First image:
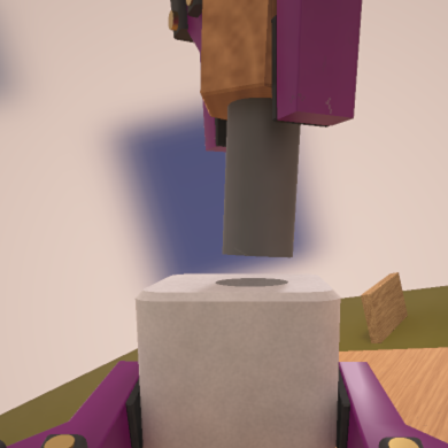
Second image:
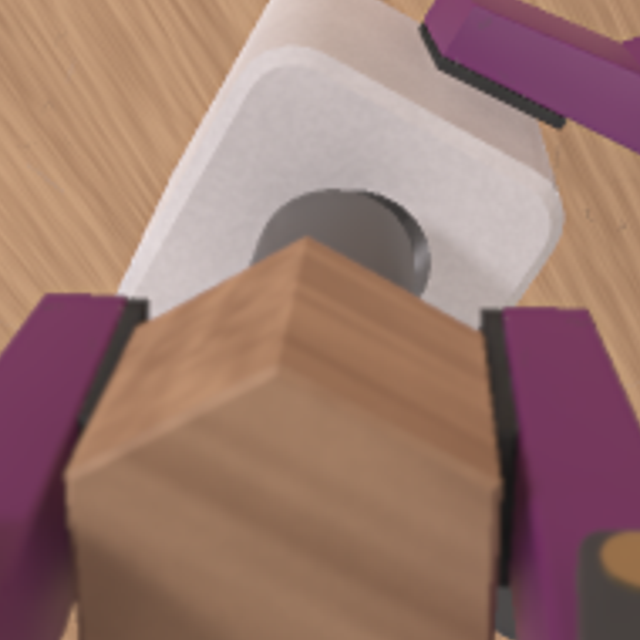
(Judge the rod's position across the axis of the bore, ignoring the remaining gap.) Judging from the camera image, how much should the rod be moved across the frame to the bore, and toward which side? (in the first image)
1.3 mm toward the left

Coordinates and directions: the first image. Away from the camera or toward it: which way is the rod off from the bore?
away

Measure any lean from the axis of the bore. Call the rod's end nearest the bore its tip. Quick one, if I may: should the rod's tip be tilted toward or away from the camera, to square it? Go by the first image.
Away

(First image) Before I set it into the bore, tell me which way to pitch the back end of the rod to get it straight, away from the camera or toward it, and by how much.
Toward the camera by 2°

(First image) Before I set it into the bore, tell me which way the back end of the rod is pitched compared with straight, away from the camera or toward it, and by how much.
Away from the camera by 2°

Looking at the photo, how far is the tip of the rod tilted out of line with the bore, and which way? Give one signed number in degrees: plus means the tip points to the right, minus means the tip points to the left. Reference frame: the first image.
-3°

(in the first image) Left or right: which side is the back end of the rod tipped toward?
Right
